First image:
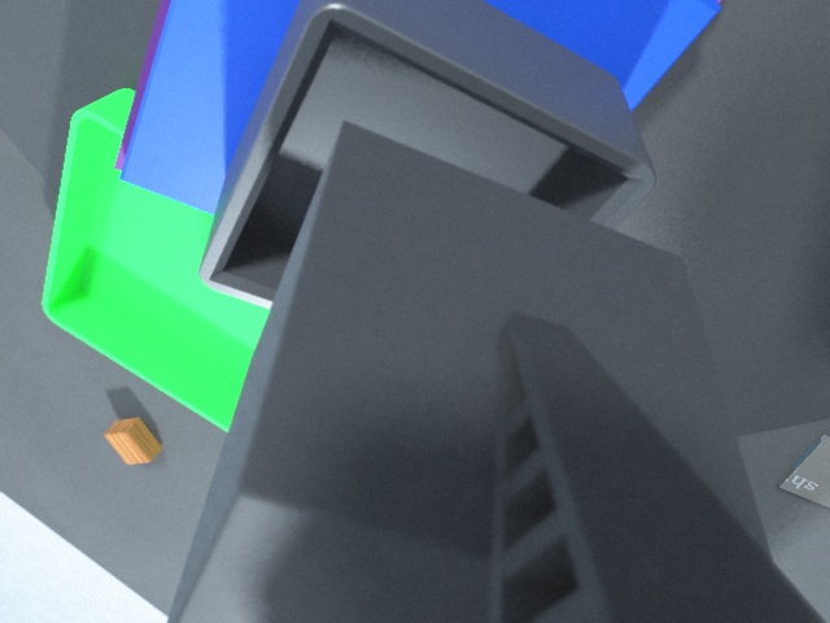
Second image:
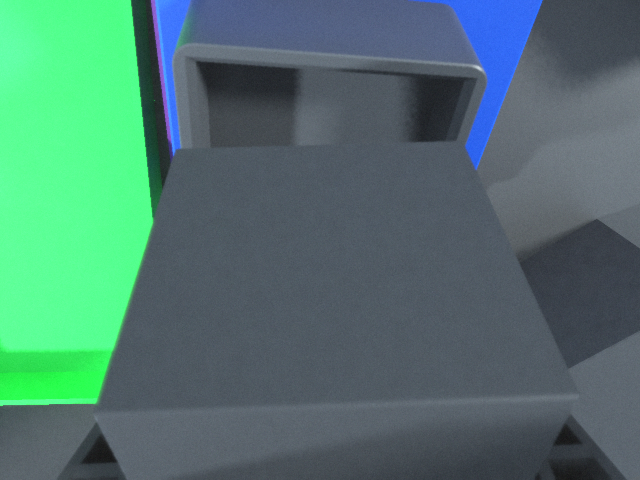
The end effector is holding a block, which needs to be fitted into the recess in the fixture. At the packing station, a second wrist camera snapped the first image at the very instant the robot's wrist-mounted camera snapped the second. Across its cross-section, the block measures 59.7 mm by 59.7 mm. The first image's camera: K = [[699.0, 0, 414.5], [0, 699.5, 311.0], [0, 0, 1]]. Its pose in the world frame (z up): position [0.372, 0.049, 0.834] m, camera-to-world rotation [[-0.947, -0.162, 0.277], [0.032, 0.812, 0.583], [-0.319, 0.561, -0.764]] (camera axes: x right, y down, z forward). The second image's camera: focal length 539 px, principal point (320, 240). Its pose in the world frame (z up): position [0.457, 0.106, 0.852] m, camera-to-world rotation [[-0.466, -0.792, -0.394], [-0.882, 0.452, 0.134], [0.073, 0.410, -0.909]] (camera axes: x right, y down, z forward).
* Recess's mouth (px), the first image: (413, 233)
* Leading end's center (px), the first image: (444, 311)
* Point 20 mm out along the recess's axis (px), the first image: (414, 306)
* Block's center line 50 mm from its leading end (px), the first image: (427, 574)
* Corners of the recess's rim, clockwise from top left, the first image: (336, 35), (631, 184), (462, 361), (220, 277)
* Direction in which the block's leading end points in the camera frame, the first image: [0.08, -0.71, 0.70]
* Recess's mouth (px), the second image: (320, 181)
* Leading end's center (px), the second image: (320, 250)
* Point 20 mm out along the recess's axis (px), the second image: (323, 236)
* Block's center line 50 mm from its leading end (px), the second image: (332, 441)
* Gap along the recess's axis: 18.6 mm
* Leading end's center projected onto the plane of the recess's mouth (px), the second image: (318, 199)
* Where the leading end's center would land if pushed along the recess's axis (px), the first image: (441, 244)

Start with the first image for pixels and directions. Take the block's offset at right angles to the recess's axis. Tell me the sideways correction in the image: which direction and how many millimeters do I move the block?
Left, 5.6 mm

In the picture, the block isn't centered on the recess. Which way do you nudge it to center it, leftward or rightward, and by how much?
Leftward, 5.6 mm

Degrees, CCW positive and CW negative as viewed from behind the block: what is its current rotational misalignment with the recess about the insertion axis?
6°

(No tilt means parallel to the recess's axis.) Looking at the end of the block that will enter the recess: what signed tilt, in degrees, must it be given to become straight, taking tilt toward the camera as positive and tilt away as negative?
2°

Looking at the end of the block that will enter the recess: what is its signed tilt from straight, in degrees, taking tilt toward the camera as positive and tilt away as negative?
-2°

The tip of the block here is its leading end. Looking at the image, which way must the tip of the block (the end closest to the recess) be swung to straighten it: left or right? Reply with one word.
left

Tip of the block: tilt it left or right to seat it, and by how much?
Left by 5°

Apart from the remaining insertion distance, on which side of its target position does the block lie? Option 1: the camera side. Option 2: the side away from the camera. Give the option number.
2

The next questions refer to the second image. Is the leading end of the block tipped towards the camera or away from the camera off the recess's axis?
Away
